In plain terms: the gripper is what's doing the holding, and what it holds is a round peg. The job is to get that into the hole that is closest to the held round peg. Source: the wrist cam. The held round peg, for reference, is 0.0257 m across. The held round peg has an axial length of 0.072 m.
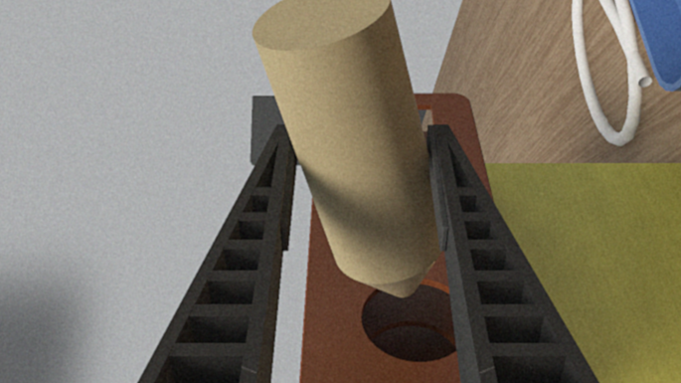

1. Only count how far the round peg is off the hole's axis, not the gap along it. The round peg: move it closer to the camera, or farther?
Closer

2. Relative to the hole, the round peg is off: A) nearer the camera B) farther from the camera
B

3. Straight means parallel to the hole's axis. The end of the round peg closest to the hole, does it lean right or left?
It leans right.

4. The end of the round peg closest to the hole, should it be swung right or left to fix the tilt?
It should be swung left.

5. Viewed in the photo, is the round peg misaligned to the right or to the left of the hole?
Left

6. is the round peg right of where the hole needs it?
no
